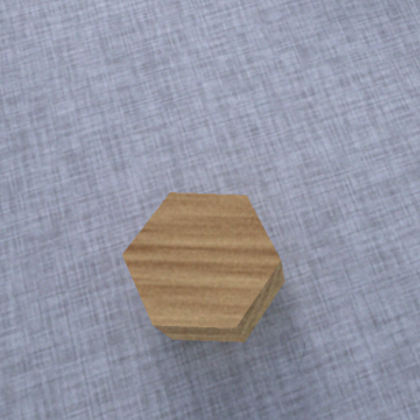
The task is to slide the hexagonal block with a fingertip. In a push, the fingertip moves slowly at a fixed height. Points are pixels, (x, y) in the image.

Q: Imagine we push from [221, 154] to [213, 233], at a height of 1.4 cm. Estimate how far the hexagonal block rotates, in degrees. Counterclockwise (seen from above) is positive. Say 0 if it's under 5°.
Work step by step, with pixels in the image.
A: In the image, it goes mostly down.
The center of mass is at [208, 268].
The push's line passes through the center of mass.
Pushing down, through the center of mass, slides it with almost no turn.
Answer: 0
